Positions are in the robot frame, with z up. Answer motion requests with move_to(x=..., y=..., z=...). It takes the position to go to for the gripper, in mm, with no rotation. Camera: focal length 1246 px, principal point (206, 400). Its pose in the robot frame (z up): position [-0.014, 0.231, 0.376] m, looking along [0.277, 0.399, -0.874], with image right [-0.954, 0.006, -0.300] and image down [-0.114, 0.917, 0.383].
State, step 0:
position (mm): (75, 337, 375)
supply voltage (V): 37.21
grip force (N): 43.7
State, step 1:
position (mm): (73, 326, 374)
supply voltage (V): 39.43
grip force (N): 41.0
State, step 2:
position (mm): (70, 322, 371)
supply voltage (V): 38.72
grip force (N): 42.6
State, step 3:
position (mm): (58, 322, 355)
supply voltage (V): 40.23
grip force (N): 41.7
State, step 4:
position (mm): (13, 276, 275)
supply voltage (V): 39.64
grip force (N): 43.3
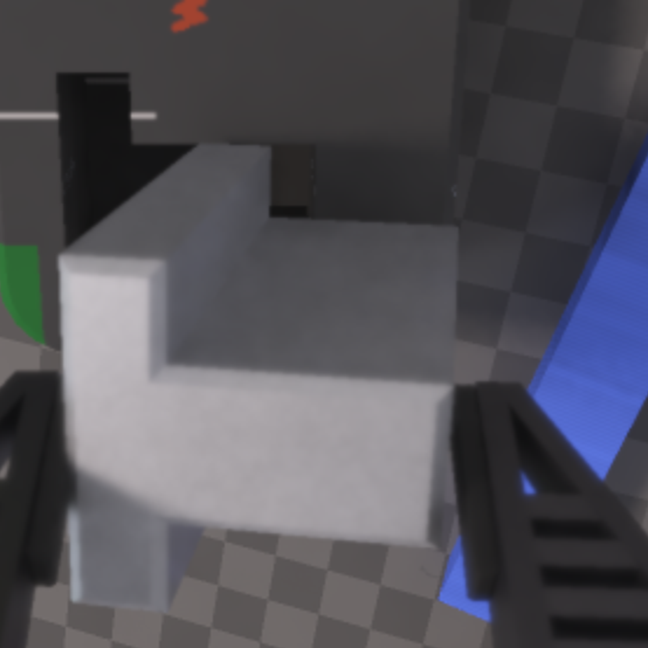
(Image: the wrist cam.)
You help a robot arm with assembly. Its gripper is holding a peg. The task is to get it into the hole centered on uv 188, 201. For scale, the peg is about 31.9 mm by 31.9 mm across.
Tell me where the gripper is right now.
(13, 276, 275)
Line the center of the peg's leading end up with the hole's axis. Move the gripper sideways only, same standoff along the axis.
move_to(x=30, y=268, z=280)
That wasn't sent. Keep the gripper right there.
move_to(x=13, y=276, z=275)
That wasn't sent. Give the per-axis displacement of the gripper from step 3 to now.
(-45, -46, -80)
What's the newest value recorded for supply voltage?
39.64 V
